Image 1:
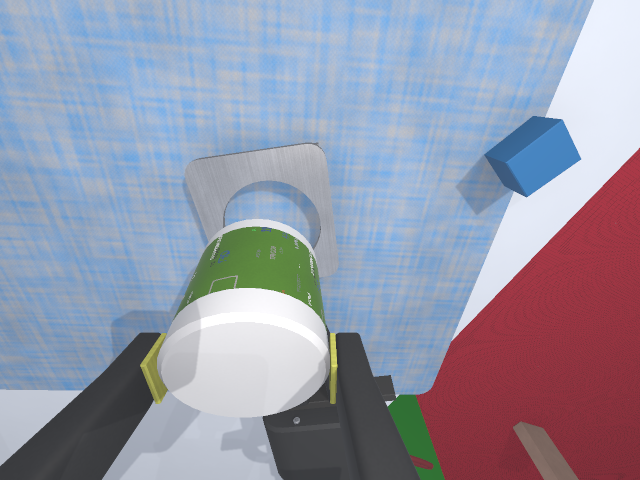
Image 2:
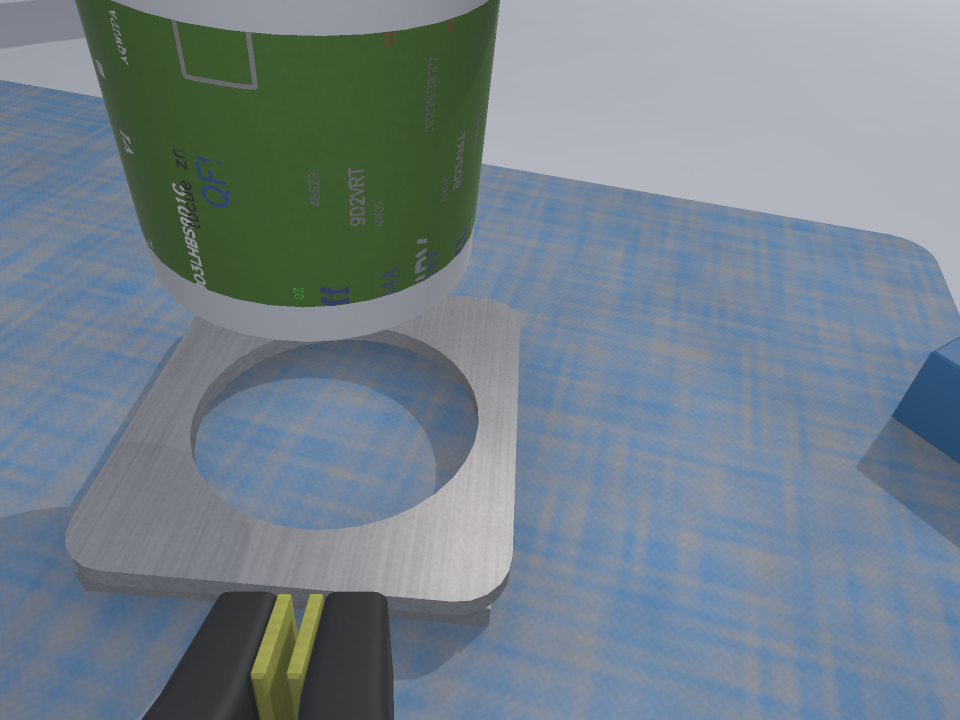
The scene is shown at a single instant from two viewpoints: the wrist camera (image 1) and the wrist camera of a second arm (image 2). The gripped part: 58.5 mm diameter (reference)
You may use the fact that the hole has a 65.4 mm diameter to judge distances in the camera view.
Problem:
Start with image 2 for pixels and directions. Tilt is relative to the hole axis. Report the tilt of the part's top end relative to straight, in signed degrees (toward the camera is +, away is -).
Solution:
+5.0°
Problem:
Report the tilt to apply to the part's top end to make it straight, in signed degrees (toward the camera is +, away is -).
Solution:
-5.0°
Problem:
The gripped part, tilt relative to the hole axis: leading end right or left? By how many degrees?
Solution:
left, 1.6 degrees
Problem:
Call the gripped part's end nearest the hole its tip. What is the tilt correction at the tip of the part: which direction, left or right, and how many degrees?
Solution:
Right, 1.6°
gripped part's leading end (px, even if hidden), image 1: (261, 265)
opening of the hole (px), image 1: (272, 228)
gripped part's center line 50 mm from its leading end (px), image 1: (251, 346)
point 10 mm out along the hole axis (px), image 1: (270, 234)
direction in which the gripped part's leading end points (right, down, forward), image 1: [-0.10, -0.53, 0.84]
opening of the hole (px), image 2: (338, 412)
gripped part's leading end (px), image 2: (317, 242)
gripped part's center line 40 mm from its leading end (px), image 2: (301, 24)
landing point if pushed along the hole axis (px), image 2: (336, 412)
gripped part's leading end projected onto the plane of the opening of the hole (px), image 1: (271, 228)
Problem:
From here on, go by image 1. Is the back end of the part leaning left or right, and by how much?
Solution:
Right, 4.5°
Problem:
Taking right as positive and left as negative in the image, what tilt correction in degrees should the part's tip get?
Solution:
4.5°
